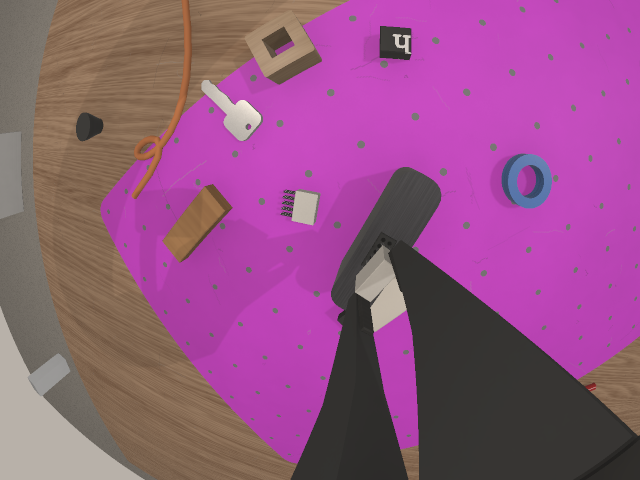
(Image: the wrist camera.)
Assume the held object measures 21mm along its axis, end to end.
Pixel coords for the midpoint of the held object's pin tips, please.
(376, 257)
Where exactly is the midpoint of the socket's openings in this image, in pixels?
(378, 253)
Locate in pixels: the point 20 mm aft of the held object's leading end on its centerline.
(377, 280)
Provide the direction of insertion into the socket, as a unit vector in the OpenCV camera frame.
[0.19, -0.29, 0.94]
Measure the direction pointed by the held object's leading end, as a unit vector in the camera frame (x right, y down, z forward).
[0.14, -0.38, 0.91]
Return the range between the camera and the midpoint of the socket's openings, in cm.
13.8 cm
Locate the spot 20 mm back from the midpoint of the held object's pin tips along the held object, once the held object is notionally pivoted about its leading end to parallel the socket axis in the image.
(375, 276)
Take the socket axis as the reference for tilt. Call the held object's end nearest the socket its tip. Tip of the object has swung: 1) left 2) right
1
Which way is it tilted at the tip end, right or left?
left
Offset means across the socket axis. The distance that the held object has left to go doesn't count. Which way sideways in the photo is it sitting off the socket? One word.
left
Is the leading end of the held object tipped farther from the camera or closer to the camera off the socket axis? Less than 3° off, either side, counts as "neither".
Closer
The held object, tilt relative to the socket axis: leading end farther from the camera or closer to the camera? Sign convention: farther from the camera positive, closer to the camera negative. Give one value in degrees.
-5.5
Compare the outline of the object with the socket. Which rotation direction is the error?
Clockwise
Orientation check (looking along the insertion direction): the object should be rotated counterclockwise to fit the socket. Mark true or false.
True
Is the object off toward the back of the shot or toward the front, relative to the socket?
Toward the front
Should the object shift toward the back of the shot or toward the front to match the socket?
Toward the back
